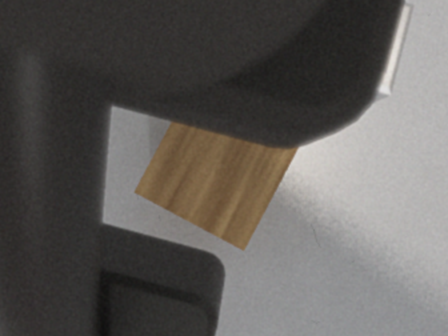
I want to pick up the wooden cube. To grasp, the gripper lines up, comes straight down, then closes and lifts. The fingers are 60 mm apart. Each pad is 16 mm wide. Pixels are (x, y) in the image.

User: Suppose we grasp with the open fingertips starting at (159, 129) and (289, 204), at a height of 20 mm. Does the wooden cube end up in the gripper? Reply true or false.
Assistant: true
